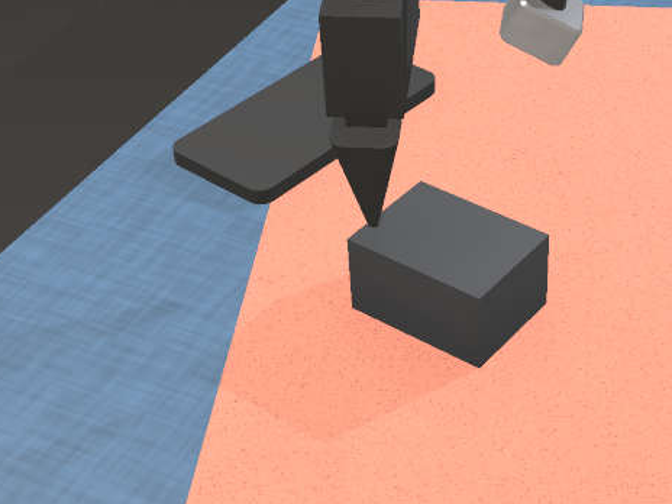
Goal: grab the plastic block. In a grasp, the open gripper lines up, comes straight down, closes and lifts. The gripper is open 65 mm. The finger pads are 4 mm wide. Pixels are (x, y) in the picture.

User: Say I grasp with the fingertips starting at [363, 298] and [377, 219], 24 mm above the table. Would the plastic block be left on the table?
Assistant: Yes
